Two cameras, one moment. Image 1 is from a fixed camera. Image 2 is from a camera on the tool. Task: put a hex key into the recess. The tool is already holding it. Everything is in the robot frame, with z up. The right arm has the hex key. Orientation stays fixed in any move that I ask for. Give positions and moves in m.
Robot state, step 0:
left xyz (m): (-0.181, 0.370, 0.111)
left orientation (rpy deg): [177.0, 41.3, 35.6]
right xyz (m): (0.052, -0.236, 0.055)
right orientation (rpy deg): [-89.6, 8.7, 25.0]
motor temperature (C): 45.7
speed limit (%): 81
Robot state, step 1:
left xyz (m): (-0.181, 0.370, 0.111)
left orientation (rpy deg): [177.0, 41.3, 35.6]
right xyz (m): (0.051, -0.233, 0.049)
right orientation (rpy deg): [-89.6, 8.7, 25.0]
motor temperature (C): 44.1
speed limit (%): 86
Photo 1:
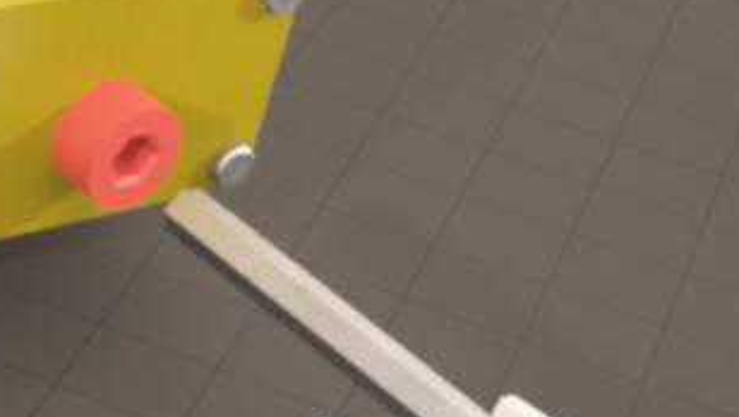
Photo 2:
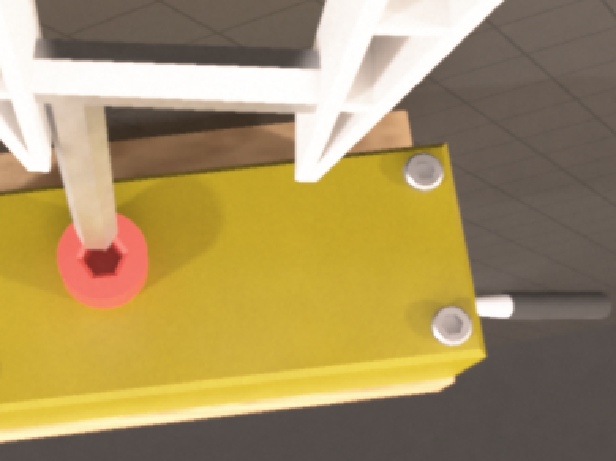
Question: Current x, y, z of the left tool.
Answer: (-0.181, 0.370, 0.111)
